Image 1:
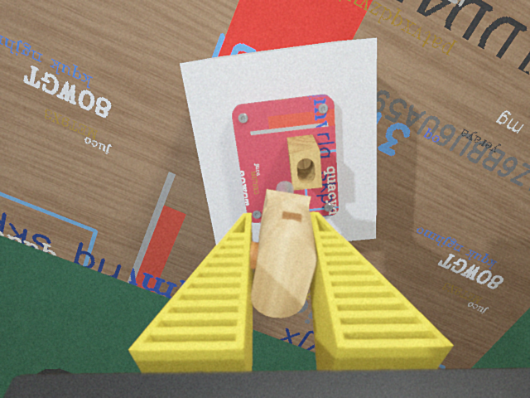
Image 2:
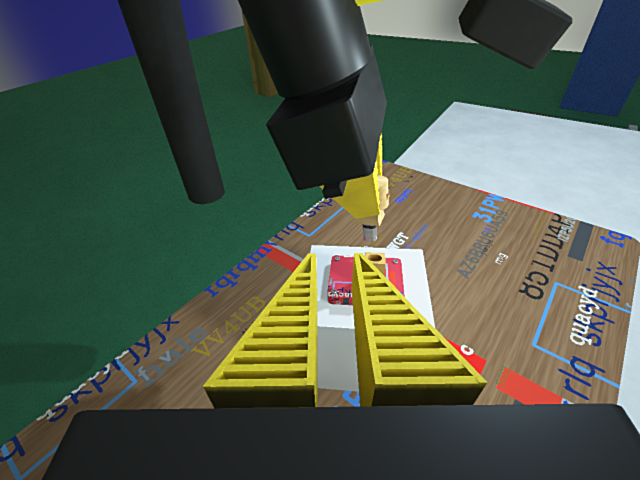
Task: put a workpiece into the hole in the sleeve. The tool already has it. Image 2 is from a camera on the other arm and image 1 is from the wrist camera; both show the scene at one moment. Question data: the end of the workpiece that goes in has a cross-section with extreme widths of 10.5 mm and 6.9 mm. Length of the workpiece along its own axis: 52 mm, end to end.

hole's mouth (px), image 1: (306, 171)
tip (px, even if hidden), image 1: (284, 192)
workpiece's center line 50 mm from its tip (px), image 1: (282, 275)
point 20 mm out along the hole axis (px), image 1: (310, 188)
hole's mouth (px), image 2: (374, 257)
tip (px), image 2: (370, 238)
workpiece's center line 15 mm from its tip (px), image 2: (369, 223)
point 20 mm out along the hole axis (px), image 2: (376, 238)
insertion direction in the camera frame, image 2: [0.05, 0.75, 0.66]
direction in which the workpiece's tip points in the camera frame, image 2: [0.13, 0.78, 0.61]
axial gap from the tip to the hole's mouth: 10.7 mm
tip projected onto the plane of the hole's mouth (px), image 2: (369, 248)
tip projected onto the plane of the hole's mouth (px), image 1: (283, 182)
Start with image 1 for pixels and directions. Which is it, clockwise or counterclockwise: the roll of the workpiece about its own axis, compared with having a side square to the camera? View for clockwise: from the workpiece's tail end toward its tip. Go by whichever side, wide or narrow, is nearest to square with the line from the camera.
clockwise
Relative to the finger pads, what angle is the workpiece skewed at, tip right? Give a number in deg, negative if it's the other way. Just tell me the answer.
3
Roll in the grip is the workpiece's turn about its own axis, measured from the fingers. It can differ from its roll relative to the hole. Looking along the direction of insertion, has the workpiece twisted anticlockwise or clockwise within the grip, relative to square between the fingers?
clockwise
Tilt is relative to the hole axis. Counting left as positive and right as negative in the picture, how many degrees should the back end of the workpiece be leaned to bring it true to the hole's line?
-3°
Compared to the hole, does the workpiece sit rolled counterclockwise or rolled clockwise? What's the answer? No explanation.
clockwise
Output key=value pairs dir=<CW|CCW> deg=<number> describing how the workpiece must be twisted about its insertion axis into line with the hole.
dir=CCW deg=16
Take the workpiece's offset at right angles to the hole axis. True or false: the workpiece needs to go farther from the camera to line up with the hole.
False
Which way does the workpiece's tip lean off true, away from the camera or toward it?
Toward
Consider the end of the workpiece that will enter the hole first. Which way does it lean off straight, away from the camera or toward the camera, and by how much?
Toward the camera, 5°
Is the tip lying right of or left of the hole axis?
left
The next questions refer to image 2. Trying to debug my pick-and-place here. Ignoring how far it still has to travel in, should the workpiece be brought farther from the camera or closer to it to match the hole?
Closer
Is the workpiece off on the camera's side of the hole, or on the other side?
the other side
